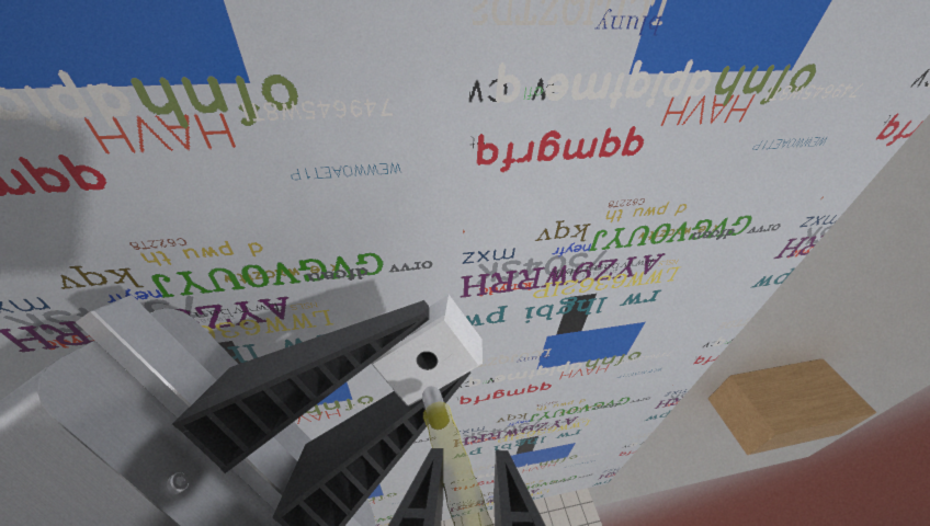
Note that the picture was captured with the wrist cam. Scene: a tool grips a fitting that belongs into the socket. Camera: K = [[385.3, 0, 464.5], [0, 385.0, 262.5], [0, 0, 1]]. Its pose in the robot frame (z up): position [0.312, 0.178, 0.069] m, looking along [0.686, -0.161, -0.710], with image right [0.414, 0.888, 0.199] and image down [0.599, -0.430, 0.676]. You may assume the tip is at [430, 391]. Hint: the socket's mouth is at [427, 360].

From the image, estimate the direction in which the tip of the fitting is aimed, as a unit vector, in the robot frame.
[0.35, -0.27, -0.90]
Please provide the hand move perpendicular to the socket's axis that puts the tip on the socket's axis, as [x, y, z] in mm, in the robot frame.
[-5.9, 1.9, -3.2]
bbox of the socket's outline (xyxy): [417, 351, 437, 369]
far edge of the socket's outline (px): [425, 369]
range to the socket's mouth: 11.8 cm
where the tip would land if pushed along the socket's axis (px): [432, 380]
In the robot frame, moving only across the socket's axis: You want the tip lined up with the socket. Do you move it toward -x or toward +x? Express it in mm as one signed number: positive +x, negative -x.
-5.9
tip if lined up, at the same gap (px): [424, 371]
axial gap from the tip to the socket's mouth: 5.4 mm
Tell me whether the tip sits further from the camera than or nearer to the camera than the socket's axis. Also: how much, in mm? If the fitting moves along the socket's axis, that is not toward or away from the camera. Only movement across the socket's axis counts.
further, 6.4 mm
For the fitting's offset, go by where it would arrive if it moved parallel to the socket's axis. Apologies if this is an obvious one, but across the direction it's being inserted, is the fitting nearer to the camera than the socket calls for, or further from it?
further
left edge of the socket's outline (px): [417, 358]
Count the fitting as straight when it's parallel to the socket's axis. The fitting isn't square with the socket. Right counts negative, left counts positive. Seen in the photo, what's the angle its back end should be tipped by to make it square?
16.8°
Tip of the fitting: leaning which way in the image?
Left
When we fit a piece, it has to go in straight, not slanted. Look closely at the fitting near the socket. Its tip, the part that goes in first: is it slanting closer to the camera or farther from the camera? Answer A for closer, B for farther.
B
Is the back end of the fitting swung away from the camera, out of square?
No
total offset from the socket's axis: 7.0 mm
